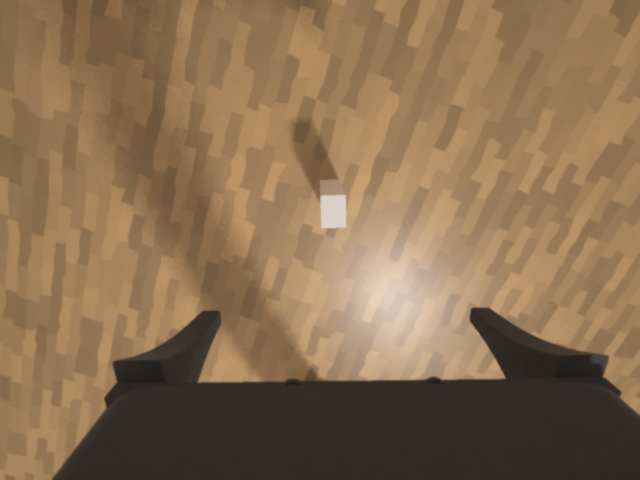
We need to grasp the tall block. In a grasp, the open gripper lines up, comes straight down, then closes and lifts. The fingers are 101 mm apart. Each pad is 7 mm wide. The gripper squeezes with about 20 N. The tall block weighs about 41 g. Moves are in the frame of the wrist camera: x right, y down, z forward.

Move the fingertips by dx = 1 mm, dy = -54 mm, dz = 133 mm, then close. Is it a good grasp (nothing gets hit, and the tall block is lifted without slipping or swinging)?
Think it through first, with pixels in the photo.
Open fingertips: (270, 211) and (396, 210)
Their height above the table: 83 mm
Way in: clear.
The fingers overlap it by 6 mm from their tips.
Width at the pads: 19 mm
Once gripped, the pads press on it head-on.
Weight: about 41 g
Center of mass: (331, 200), 1 mm horizontally from the middle of where it's gripped
The pads can hold that.
Answer: Yes
